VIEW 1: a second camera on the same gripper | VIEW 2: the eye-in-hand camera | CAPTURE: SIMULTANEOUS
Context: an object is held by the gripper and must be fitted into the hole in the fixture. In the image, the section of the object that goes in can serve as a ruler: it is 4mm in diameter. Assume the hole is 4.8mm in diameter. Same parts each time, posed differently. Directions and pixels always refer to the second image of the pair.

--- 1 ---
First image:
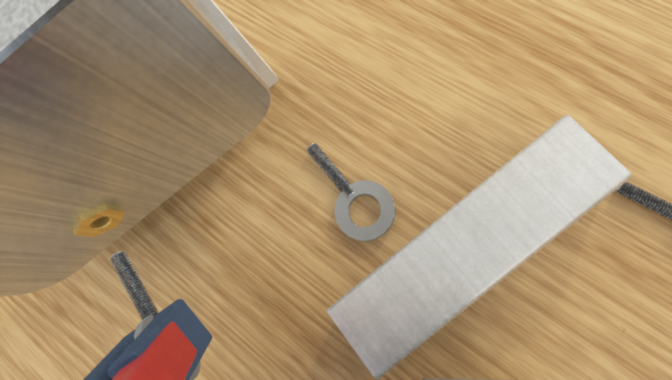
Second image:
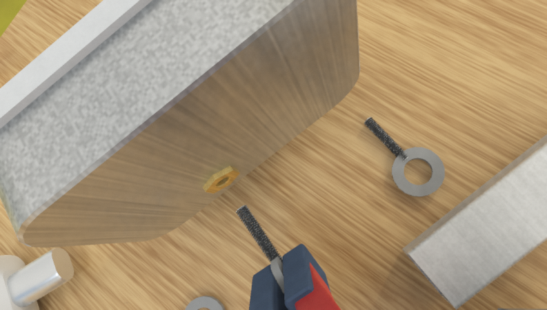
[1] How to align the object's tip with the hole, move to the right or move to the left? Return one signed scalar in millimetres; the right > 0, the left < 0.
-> -0.1
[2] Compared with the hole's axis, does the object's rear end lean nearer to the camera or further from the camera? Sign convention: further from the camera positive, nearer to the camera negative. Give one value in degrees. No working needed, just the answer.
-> 0
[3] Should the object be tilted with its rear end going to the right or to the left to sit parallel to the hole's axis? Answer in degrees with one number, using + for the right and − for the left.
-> -1
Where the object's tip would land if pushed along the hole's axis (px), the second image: (223, 181)
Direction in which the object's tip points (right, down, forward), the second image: [-0.57, -0.77, 0.29]

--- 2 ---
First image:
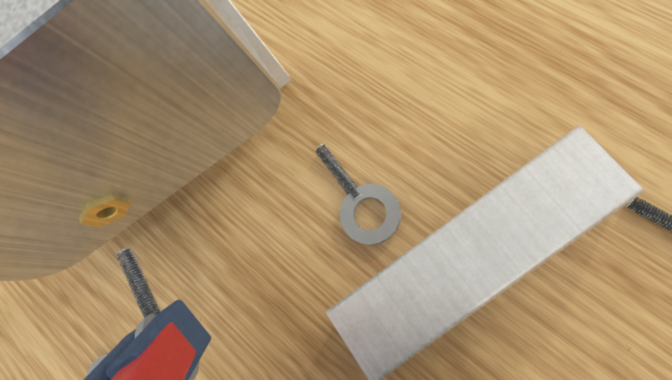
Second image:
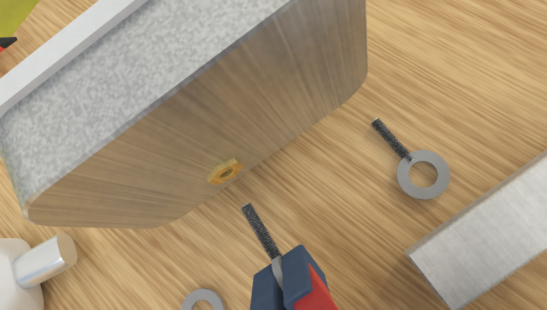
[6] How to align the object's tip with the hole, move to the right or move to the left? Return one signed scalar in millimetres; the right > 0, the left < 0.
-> 0.0
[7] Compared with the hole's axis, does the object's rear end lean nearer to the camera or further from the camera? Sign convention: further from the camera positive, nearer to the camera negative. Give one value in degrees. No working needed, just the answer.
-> 0
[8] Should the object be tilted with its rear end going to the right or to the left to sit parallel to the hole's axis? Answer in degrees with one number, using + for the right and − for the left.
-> 0
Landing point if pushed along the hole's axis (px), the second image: (226, 174)
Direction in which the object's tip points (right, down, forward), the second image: [-0.52, -0.79, 0.31]

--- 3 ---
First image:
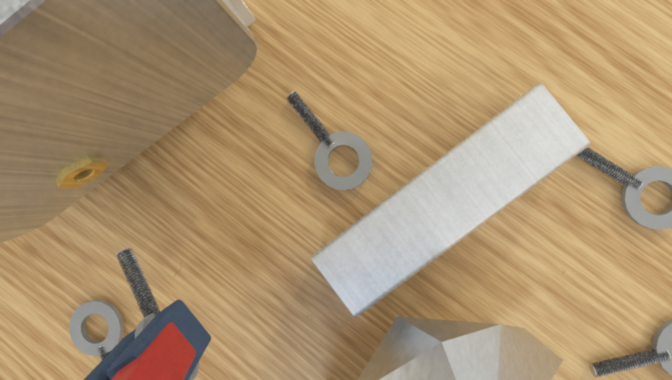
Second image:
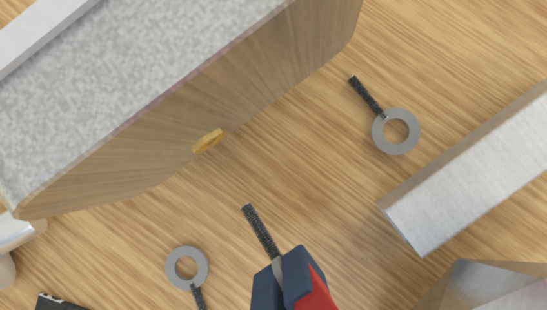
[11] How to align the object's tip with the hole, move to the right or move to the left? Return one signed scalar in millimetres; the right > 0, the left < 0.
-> 2.1
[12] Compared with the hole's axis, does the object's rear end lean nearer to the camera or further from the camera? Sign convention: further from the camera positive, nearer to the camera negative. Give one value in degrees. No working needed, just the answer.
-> -14
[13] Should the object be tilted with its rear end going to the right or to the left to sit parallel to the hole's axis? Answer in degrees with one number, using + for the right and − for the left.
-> 3
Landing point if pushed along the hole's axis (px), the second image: (205, 147)
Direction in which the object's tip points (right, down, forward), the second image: [-0.52, -0.79, 0.31]
